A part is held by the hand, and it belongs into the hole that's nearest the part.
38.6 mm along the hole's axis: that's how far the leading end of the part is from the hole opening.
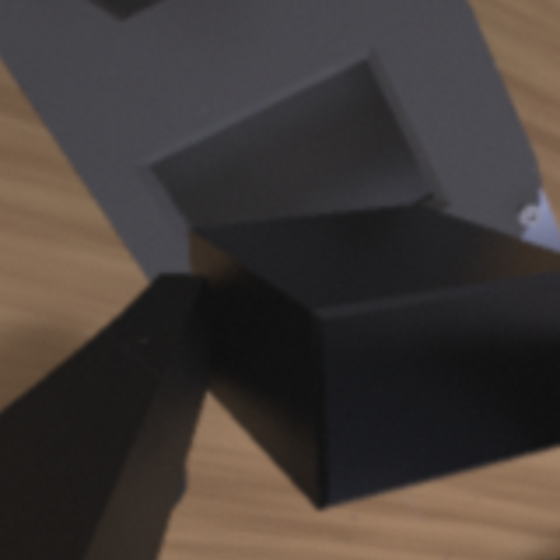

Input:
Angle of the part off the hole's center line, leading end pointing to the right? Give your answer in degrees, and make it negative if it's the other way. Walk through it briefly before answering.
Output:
Leading end at [309, 286]
30 mm back along its center line: [408, 346]
If it were straight, that would be at [320, 398]
The difference has a component of 92.0 px to the right
At about 8.71 px/mm, that's 92.0 / 8.71 = 10.6 mm
Its tail end leans asin(10.6 / 30) = 21° that way, so its leading end points to the left
Answer: -21
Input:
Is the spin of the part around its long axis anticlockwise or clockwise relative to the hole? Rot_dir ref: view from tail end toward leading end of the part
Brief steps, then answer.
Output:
Across its leading end, its midline runs from [307, 220] to [312, 351]
Matched to the hole, that would run from [277, 231] to [340, 339]
So it's rolled about 27° clockwise
Answer: clockwise
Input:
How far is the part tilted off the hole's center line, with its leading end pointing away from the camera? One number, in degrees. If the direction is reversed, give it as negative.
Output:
9
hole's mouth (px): [296, 185]
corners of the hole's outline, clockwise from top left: [147, 169], [367, 60], [436, 201], [231, 301]
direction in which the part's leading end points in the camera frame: [-0.49, -0.20, 0.85]
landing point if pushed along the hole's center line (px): [300, 193]
